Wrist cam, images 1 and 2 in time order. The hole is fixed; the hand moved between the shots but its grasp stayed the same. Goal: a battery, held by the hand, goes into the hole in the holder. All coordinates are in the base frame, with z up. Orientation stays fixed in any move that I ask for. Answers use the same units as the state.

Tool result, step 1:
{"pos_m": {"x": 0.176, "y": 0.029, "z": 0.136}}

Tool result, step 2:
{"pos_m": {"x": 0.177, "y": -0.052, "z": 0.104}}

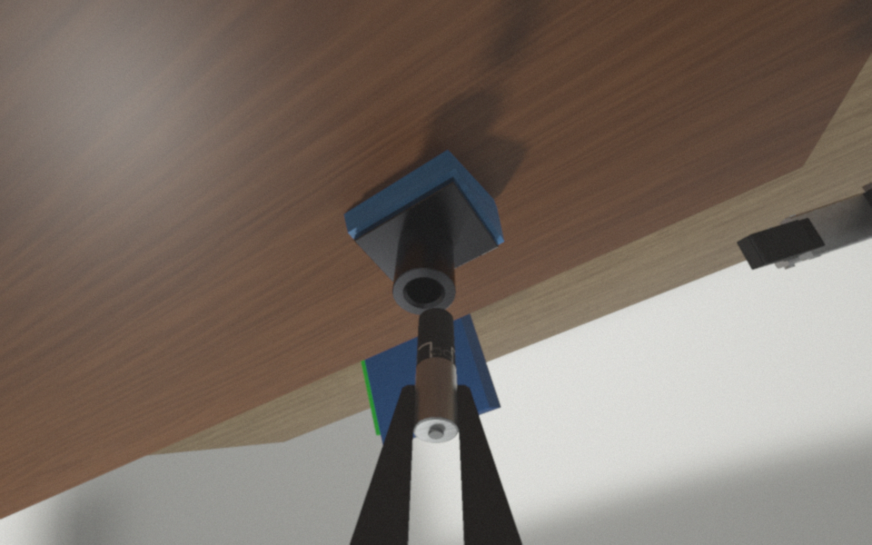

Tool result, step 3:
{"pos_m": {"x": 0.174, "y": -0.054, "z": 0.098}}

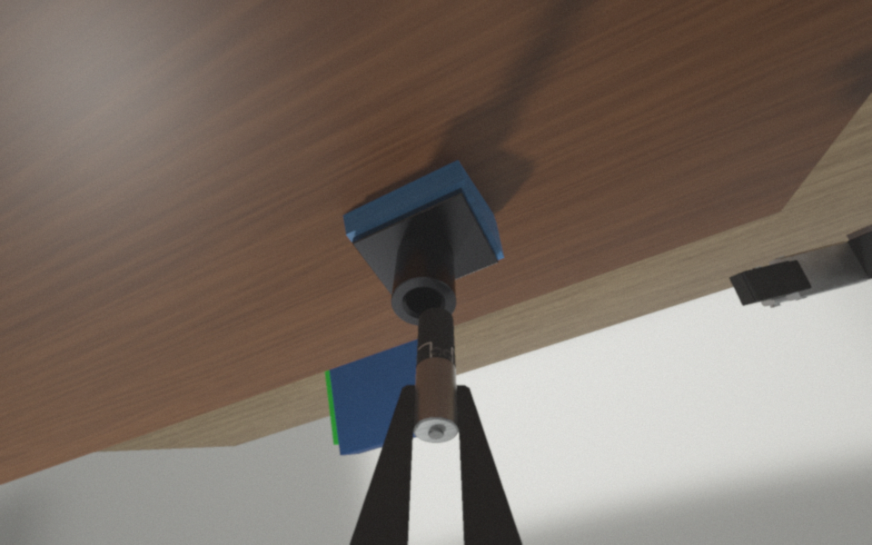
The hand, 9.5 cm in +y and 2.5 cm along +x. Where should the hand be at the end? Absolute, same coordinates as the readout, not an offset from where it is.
{"x": 0.199, "y": 0.041, "z": 0.098}

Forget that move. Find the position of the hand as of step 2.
{"x": 0.177, "y": -0.052, "z": 0.104}
